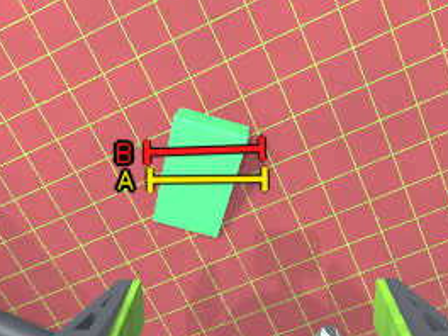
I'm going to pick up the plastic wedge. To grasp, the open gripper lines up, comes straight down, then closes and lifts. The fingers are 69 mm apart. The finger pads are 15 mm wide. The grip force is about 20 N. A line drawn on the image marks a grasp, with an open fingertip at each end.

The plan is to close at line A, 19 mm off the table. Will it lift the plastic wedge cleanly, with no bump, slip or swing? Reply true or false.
false
